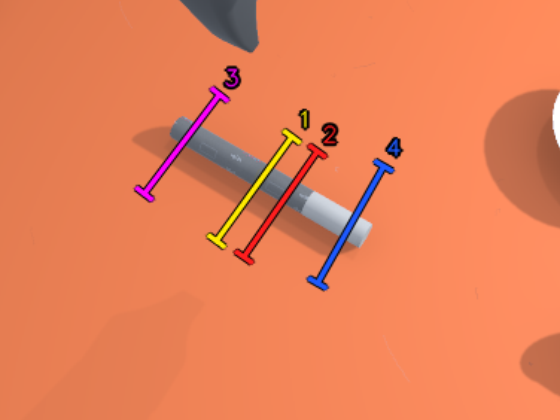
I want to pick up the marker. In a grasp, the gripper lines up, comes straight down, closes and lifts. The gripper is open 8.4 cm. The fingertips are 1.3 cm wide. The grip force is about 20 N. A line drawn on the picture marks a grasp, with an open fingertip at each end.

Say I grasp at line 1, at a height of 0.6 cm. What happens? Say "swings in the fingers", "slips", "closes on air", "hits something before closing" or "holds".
holds
